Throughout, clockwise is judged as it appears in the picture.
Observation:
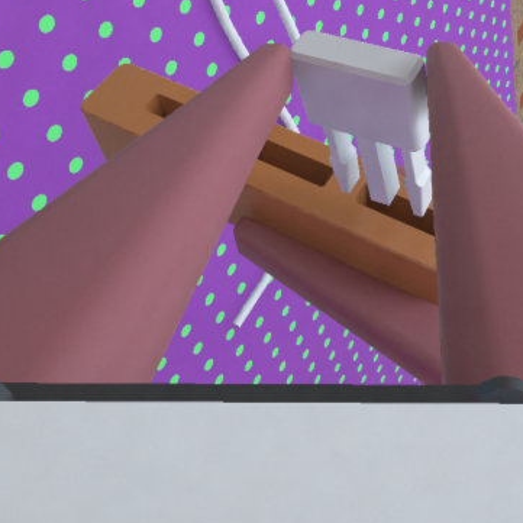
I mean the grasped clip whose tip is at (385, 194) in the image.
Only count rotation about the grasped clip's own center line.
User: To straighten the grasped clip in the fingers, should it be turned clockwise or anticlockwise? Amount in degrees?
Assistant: anticlockwise, 25 degrees
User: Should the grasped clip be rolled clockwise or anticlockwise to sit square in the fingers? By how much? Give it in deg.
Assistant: anticlockwise, 25 degrees
